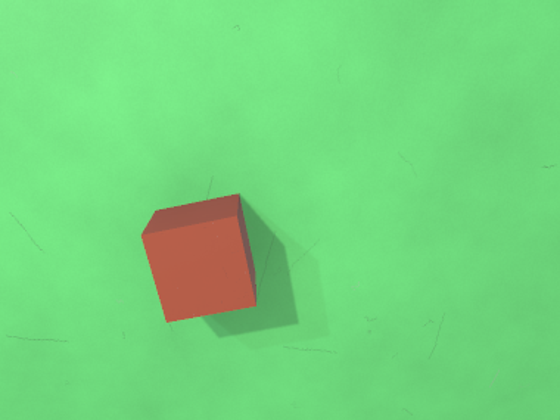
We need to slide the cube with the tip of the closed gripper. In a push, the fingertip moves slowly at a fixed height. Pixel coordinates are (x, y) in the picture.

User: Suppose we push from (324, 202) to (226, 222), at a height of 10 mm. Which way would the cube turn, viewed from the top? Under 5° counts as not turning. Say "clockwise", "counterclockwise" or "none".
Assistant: counterclockwise
